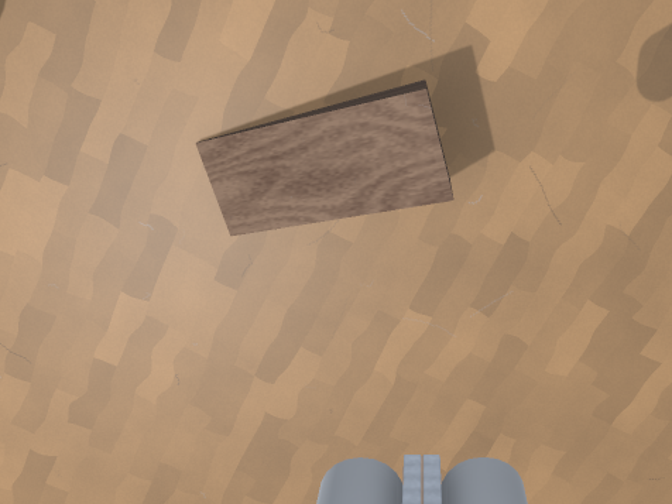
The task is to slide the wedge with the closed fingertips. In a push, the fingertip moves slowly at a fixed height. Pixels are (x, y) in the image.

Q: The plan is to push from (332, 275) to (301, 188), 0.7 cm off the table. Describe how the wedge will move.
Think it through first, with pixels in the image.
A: In the image, it goes mostly up.
The center of mass is at (353, 157).
The push's line passes left of the center of mass.
Pushing up, left of the center of mass, turns it clockwise.
Answer: It slides, and turns clockwise by about 25° (seen from above).
